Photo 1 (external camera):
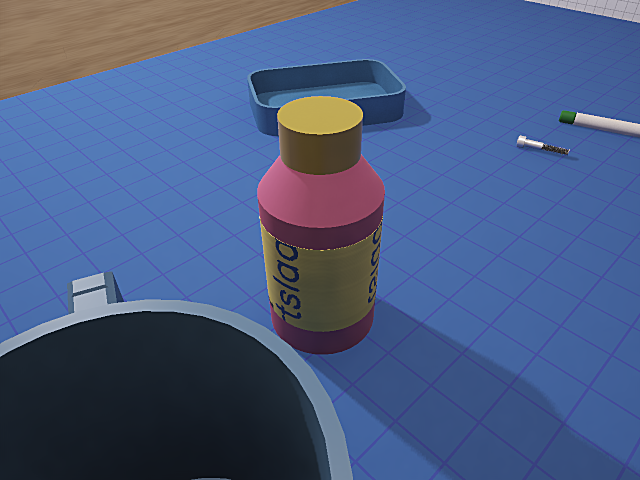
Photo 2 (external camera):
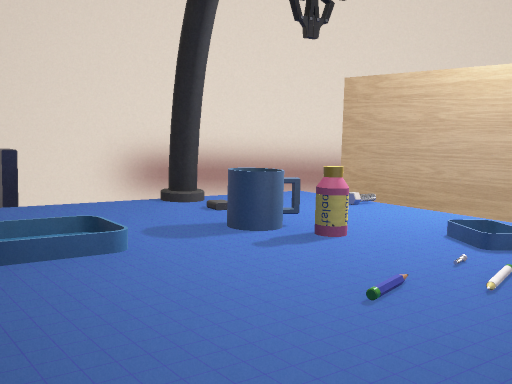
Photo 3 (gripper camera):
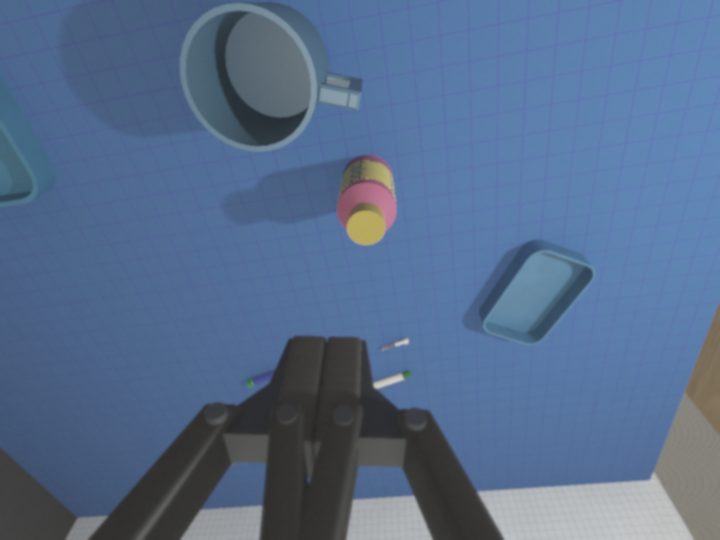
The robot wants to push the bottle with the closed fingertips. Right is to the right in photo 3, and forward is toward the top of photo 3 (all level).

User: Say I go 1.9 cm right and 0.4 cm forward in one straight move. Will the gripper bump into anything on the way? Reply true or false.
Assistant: false
